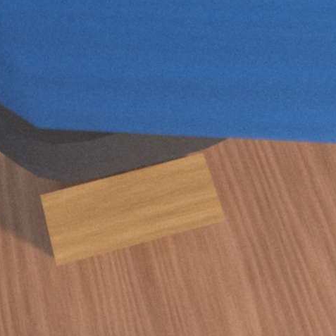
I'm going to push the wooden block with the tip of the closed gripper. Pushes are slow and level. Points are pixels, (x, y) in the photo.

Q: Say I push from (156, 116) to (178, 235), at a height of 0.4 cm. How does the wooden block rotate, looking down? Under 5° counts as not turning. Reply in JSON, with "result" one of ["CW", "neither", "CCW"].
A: {"result": "CW"}
